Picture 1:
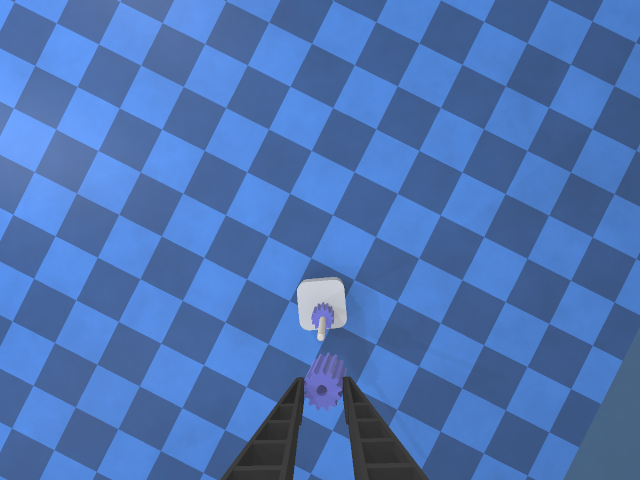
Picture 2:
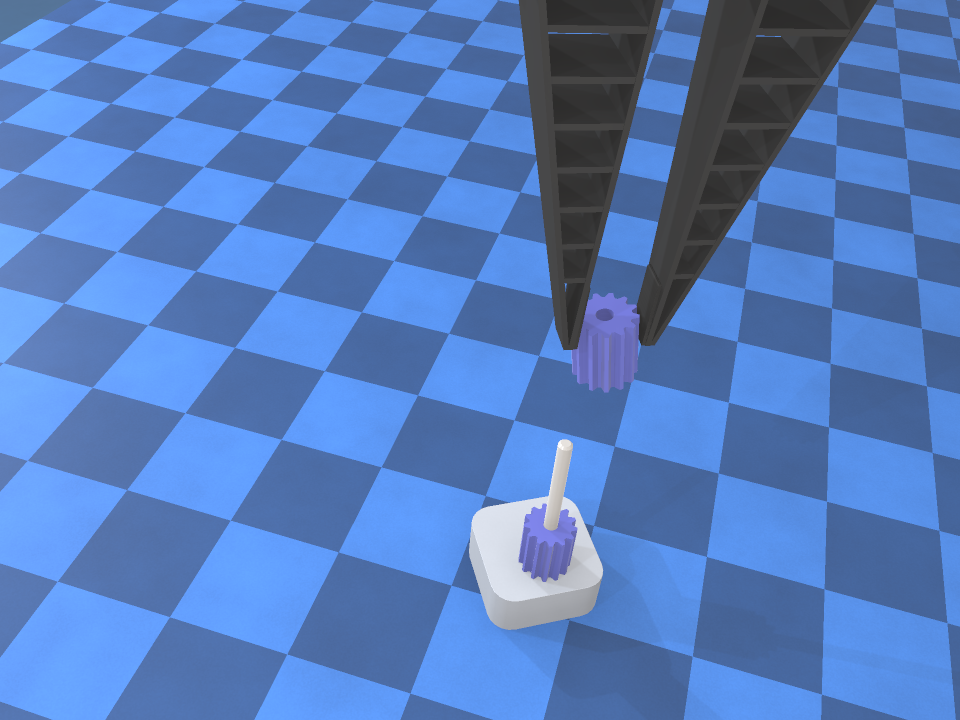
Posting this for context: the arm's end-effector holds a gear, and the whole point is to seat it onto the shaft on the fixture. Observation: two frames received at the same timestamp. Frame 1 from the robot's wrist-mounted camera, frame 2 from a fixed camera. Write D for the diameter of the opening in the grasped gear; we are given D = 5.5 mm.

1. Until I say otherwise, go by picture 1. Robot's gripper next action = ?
Swing the gear's rear end 9 degrees right, pivoting on its leading end. Shift the gear 6 mm left and 4 mm to the near side. Then slide it straight on.
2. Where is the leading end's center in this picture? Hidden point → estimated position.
(329, 370)
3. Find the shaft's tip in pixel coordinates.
(320, 337)
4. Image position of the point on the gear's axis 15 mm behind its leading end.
(324, 383)
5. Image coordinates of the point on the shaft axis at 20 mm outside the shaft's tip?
(319, 349)
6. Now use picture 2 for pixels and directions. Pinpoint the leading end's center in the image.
(604, 369)
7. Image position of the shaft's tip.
(565, 443)
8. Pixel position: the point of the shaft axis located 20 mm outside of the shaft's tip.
(573, 401)
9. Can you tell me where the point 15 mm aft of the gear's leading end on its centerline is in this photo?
(604, 333)
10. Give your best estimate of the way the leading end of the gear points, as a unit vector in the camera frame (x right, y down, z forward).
[0.09, 0.72, 0.69]
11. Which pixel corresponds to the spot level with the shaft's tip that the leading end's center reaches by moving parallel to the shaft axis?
(586, 452)
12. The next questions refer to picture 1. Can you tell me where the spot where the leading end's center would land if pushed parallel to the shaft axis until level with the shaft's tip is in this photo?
(329, 344)
